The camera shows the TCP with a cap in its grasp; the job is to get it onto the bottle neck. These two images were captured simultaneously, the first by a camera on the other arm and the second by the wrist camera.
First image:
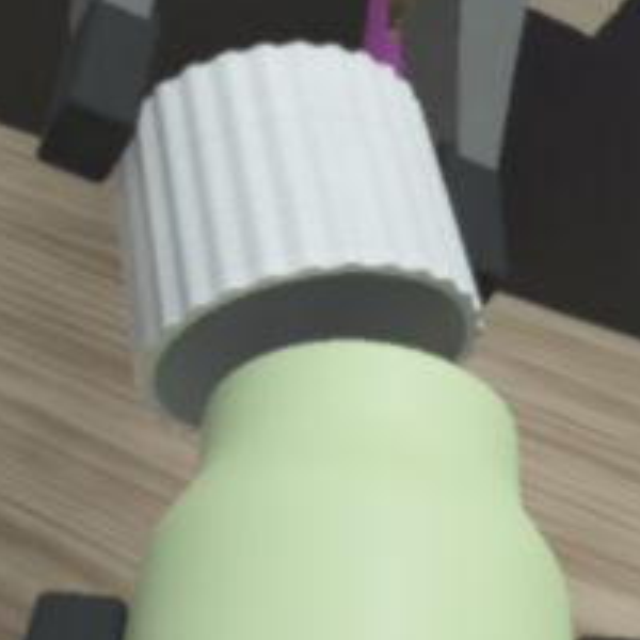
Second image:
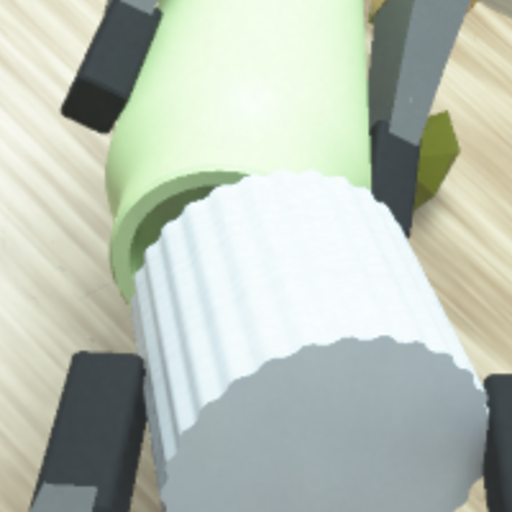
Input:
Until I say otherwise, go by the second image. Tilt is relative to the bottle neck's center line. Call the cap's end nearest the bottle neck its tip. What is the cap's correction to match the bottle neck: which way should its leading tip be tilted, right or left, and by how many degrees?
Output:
Right, 16.2 degrees
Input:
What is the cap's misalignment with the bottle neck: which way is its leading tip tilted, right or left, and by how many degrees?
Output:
Left, 16.2 degrees
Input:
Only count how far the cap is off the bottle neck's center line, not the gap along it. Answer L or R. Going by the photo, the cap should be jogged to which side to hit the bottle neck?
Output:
L
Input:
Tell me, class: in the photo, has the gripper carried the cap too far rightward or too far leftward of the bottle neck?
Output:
It has carried it too far rightward.
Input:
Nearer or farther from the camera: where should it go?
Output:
farther
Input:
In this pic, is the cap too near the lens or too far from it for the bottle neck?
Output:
Too near
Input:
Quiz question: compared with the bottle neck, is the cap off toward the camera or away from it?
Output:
Toward it
